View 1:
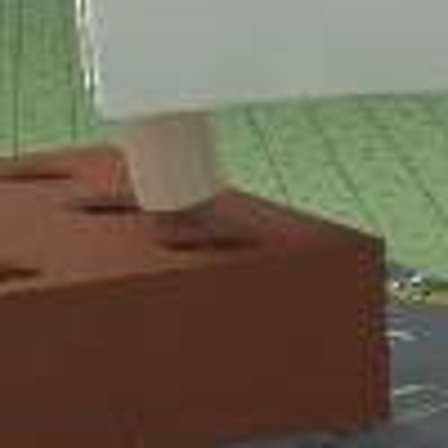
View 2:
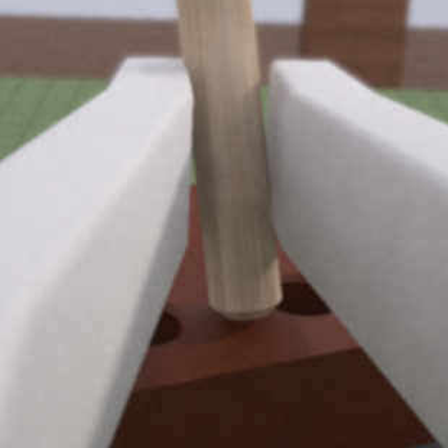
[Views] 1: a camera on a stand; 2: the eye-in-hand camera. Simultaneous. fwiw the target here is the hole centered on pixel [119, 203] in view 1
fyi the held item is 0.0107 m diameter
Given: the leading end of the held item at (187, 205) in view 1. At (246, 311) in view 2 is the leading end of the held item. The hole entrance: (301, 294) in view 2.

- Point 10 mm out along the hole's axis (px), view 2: (306, 236)
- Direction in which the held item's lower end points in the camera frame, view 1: [0.27, 0.90, 0.35]
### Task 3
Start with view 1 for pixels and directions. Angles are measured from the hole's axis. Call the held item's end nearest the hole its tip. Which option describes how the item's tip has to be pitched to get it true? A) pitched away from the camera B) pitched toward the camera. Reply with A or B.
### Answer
B
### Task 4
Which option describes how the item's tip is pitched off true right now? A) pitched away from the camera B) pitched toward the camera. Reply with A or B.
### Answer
A
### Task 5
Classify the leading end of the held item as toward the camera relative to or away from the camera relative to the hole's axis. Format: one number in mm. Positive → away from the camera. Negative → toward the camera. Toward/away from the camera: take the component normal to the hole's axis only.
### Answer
-9
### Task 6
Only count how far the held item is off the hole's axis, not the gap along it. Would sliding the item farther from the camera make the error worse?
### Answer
No
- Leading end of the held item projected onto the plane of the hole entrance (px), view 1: (187, 214)
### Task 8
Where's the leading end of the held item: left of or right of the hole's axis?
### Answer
Right
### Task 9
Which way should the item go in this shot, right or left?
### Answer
It should go left.
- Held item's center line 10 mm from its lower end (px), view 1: (165, 126)
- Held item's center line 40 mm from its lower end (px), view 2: (218, 43)
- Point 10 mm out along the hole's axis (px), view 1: (115, 121)
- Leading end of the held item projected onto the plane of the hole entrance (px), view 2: (246, 317)
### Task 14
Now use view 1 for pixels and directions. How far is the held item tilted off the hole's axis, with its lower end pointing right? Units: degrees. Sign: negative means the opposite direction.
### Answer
+12
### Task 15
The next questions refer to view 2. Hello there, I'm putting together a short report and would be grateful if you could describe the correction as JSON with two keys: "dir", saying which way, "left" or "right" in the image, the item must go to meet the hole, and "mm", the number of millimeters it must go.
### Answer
{"dir": "right", "mm": 8}
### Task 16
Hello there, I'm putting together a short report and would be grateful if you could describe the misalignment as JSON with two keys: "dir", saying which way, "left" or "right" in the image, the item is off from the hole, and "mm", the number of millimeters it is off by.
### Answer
{"dir": "left", "mm": 8}
